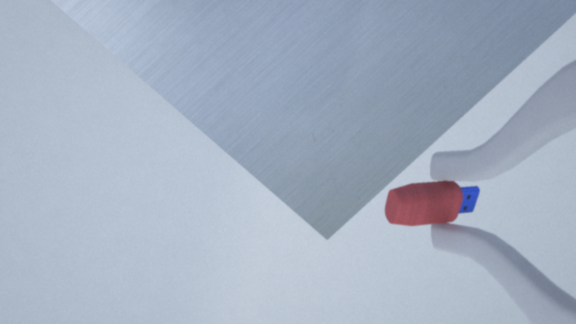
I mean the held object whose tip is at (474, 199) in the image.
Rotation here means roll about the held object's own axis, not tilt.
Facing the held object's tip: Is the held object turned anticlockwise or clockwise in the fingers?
anticlockwise
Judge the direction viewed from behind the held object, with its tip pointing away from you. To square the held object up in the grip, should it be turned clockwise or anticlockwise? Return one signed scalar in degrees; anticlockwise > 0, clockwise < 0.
31
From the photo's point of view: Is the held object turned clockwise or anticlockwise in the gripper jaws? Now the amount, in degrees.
31° clockwise
